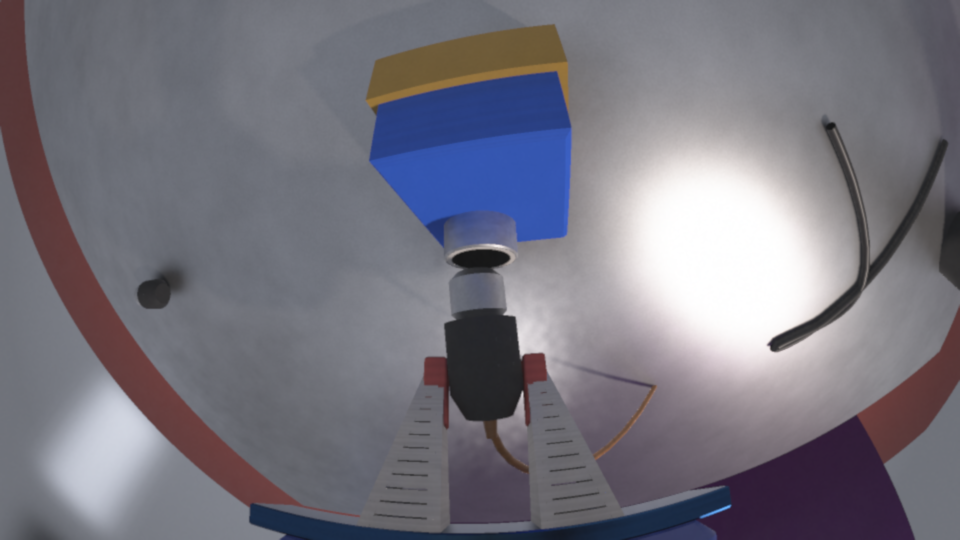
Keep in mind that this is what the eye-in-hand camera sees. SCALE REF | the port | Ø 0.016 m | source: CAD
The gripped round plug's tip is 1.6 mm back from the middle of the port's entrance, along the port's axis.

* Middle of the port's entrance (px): (481, 259)
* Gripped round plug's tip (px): (475, 272)
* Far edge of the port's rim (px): (481, 268)
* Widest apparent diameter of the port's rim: 59 px
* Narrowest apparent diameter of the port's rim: 20 px
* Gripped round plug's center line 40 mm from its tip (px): (489, 414)
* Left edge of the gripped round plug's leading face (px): (456, 274)
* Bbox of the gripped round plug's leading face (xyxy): [456, 267, 494, 277]
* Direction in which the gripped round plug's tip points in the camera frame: [-0.10, -0.96, 0.27]
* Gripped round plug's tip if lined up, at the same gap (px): (481, 265)
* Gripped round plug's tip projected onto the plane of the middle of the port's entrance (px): (475, 267)
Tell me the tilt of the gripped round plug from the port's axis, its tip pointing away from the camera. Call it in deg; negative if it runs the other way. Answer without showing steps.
-2
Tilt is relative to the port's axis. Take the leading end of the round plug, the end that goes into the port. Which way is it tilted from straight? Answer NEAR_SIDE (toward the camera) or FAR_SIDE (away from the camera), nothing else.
NEAR_SIDE
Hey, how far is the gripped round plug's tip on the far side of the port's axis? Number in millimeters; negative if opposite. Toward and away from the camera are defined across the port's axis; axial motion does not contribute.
+7
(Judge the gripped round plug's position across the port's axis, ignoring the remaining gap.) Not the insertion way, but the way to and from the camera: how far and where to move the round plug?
7 mm closer to the camera
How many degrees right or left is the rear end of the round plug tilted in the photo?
4° right.
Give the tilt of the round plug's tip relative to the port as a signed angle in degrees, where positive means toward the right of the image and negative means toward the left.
-4°
